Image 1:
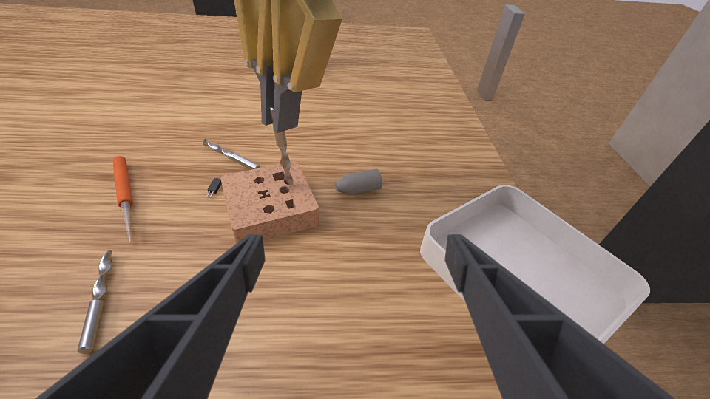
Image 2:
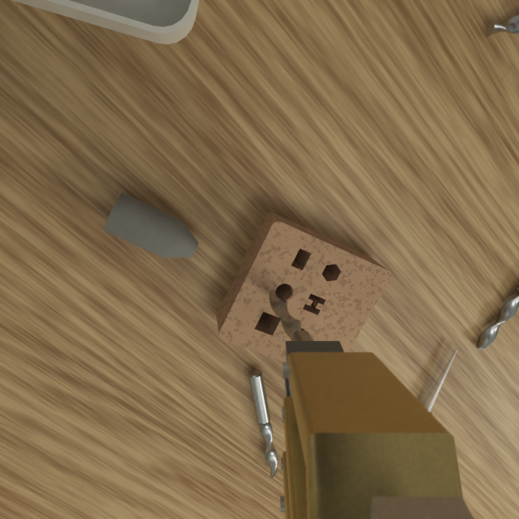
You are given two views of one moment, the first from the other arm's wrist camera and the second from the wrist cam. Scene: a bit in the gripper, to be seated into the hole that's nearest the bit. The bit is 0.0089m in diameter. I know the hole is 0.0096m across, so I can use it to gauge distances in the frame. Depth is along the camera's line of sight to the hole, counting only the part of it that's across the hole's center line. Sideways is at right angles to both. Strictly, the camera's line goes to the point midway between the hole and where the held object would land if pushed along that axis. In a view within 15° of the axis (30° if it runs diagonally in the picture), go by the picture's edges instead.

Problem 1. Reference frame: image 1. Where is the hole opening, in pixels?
(284, 189)

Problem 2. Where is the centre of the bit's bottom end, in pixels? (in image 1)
(288, 183)

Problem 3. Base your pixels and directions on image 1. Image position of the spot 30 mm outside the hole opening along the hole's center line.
(282, 164)

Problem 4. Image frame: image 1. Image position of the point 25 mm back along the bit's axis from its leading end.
(285, 163)

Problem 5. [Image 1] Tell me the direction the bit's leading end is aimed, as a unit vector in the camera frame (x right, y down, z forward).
[-0.01, 0.69, 0.72]

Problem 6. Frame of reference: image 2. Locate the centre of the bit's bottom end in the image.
(274, 296)

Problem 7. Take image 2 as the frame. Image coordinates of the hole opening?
(284, 292)

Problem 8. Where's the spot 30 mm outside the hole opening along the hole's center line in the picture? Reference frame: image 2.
(297, 316)

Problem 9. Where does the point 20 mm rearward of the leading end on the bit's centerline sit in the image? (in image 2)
(284, 313)

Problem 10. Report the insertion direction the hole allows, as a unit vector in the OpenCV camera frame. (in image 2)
[-0.16, -0.31, 0.94]

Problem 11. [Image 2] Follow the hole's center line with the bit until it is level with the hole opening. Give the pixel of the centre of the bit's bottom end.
(273, 294)

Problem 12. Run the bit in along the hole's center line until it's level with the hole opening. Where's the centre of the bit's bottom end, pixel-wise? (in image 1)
(289, 186)

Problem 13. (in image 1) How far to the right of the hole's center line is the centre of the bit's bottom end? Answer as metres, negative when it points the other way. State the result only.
0.0044

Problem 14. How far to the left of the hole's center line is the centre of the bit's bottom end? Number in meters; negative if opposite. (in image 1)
-0.0044

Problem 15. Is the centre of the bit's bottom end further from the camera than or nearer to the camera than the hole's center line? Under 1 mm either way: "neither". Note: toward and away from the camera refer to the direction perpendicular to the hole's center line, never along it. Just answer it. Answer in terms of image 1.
further

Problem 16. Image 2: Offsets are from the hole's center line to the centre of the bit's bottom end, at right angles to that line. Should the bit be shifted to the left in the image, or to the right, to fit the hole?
It should be shifted to the right.

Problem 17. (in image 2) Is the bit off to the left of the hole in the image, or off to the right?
It's off to the left.

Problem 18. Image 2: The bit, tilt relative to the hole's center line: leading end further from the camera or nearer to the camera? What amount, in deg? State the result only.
2.6° nearer

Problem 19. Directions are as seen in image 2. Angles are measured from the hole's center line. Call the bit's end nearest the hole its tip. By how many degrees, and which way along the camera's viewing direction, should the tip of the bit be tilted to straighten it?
2.6° away from the camera
